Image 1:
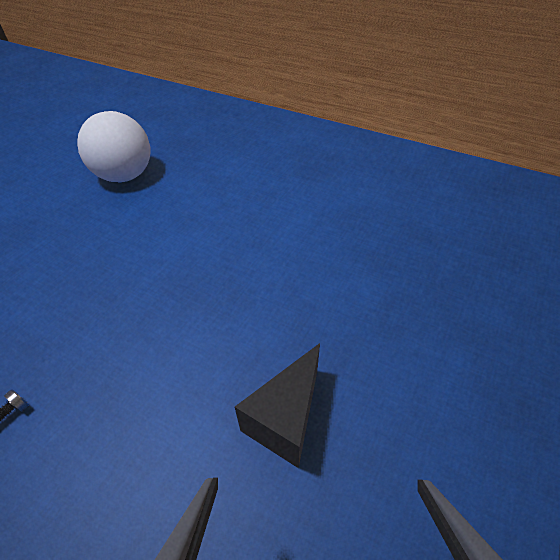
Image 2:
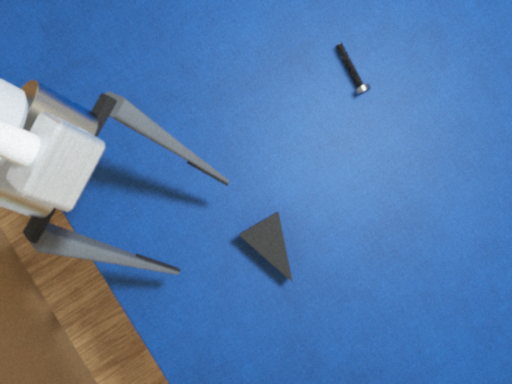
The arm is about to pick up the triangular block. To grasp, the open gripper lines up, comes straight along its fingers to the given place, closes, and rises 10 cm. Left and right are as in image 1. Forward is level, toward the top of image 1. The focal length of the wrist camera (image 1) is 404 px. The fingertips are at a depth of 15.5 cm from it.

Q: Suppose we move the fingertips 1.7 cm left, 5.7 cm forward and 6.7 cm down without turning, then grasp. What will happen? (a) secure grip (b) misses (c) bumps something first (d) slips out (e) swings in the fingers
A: a
